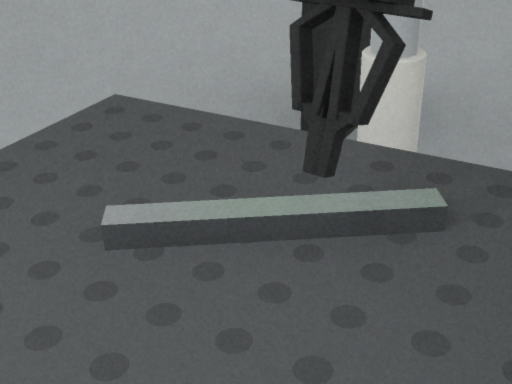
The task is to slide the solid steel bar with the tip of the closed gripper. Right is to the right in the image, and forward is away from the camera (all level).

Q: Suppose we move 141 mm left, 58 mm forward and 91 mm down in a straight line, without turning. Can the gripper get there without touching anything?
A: No
